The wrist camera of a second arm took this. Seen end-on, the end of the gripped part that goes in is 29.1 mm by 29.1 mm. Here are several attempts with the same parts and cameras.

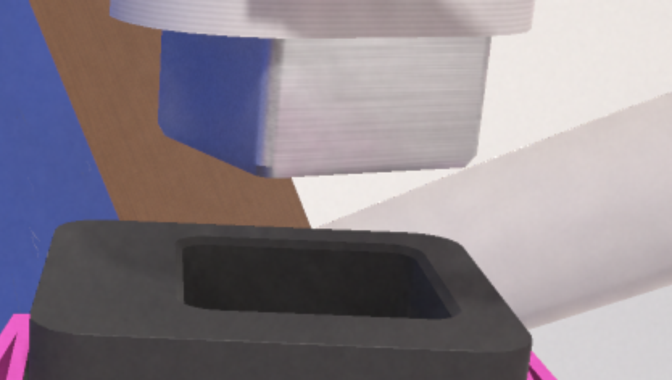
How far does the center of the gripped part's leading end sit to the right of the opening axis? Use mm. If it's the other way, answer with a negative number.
-1.1
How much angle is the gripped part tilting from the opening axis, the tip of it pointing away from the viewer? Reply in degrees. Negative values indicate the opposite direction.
0
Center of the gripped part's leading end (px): (310, 149)
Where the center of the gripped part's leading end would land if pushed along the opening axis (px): (298, 287)
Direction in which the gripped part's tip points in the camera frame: [-0.03, 0.94, 0.35]
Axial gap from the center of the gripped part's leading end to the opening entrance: 17.4 mm

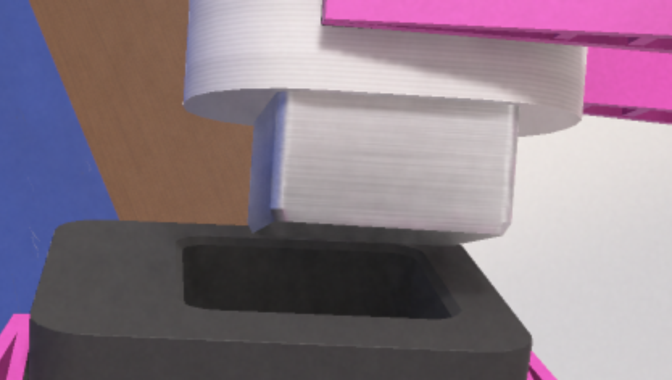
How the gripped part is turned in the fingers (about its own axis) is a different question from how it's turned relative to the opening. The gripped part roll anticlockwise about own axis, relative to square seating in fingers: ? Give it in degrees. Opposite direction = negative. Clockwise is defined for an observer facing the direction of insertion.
0
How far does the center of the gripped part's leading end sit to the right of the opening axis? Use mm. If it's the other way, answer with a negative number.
7.3
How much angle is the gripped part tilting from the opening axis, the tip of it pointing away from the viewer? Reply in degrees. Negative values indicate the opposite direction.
-18
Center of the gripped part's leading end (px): (369, 234)
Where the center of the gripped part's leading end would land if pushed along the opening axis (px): (365, 275)
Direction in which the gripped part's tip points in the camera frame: [-0.06, 1.00, 0.05]
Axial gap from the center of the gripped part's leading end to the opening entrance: 5.4 mm

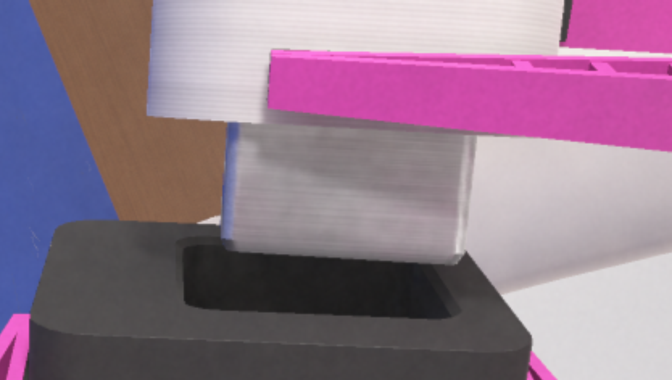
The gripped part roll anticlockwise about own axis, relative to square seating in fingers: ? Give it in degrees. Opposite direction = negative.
0
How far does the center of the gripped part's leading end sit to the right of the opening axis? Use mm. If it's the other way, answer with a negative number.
2.8
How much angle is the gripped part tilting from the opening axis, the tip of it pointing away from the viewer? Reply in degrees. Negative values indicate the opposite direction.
-9
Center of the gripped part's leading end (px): (332, 246)
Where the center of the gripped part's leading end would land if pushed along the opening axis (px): (330, 274)
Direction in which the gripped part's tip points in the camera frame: [-0.06, 0.98, 0.20]
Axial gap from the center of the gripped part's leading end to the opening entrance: 3.8 mm

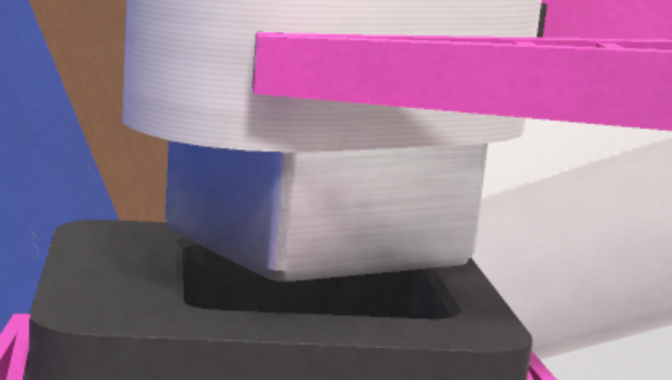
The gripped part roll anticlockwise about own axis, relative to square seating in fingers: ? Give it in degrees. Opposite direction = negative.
26
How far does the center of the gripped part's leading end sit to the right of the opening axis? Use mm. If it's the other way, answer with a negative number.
0.3
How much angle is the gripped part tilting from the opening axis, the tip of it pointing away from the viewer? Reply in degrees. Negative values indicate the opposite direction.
-1
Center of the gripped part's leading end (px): (313, 245)
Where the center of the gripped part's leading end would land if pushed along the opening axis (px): (310, 282)
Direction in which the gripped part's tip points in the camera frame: [-0.03, 0.94, 0.33]
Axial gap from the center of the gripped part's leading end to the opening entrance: 4.9 mm

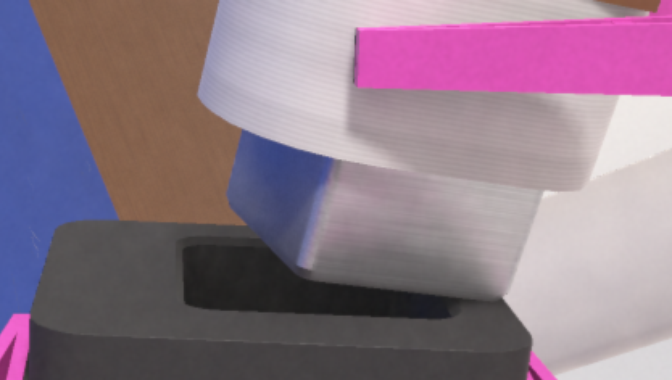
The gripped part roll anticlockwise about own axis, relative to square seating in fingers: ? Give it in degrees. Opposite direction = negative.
17
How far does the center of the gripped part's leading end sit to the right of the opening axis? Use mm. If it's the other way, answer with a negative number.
6.2
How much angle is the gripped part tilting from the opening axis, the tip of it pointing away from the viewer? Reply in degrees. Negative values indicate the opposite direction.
1
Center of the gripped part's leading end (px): (359, 251)
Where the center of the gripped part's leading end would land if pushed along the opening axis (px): (356, 276)
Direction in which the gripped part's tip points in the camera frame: [-0.21, 0.90, 0.39]
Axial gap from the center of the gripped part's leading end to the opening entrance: 3.4 mm

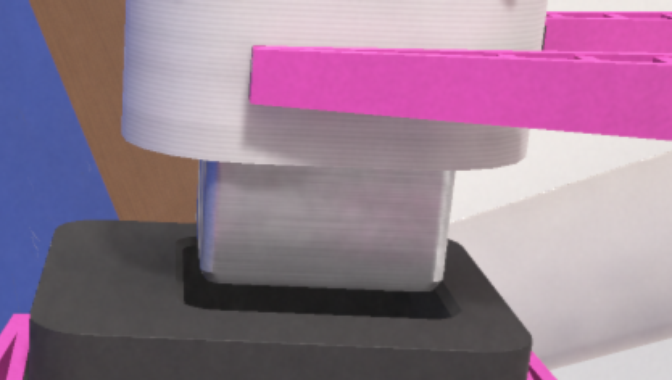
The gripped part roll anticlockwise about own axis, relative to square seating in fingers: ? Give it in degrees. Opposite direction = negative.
0
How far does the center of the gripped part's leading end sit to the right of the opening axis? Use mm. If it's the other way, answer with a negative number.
0.0
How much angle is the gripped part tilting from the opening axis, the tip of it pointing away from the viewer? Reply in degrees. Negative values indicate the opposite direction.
0
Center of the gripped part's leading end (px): (309, 256)
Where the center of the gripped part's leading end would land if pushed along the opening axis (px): (308, 273)
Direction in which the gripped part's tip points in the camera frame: [-0.03, 0.93, 0.36]
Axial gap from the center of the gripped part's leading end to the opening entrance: 2.3 mm

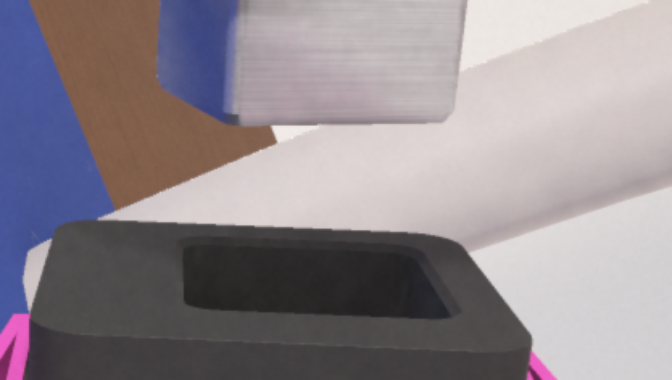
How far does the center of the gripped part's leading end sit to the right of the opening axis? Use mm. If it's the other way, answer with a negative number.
-3.1
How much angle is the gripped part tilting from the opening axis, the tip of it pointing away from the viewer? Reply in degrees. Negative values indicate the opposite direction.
0
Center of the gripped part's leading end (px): (297, 104)
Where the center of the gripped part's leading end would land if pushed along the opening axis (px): (284, 272)
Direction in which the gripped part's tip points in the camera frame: [-0.03, 0.93, 0.36]
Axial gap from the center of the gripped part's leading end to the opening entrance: 21.7 mm

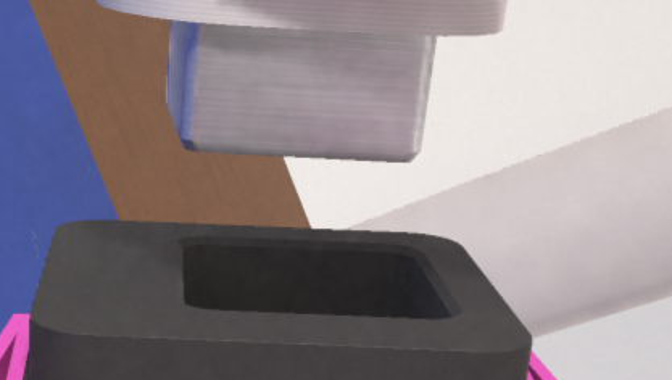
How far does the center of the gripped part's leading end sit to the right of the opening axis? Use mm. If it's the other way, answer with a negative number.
-4.6
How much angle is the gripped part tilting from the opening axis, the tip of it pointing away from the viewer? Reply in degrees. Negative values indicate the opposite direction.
0
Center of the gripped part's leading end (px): (284, 134)
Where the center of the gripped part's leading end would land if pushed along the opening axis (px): (274, 263)
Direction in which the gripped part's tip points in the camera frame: [-0.06, 0.93, 0.37]
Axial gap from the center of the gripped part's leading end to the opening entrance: 17.2 mm
